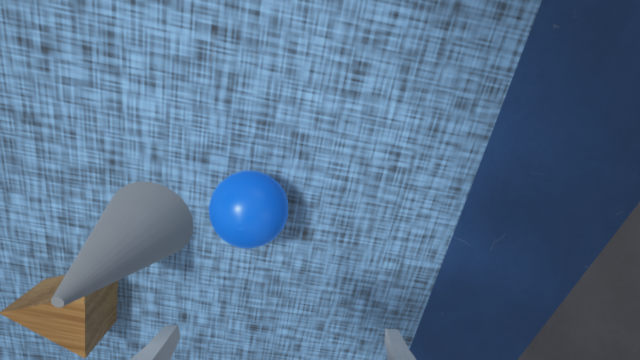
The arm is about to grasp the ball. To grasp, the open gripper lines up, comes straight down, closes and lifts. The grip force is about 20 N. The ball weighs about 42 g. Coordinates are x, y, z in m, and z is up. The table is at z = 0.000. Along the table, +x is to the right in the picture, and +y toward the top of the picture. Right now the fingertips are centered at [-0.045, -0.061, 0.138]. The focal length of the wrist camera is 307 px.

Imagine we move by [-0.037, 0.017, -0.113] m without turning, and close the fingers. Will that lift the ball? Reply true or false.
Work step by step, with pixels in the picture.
Open fingertips: [194, 170] and [294, 172]
Their height above the table: 0.025 m
Way in: clear.
The fingers overlap it by 0.011 m from their tips.
They only catch its edge, so the first finger pushes it aside.
Answer: false

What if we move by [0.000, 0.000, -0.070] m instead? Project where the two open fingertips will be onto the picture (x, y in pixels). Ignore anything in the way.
[237, 225] and [358, 227]

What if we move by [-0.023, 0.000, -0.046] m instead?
[173, 250] and [314, 253]
